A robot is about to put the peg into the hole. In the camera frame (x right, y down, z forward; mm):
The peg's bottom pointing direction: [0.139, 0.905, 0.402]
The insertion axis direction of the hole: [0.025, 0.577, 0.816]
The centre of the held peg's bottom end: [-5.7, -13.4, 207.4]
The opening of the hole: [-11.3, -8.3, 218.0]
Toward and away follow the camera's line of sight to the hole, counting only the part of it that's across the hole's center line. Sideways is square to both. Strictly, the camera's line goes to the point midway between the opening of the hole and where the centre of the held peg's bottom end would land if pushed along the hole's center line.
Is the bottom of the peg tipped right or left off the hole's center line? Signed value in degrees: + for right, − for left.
3.9
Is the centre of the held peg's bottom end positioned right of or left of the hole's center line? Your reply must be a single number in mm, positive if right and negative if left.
6
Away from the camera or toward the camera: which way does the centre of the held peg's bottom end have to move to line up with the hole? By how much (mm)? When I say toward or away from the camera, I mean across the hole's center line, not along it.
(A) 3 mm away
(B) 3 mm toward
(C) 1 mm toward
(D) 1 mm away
A
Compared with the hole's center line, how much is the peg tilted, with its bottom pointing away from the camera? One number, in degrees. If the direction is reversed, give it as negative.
-31.1
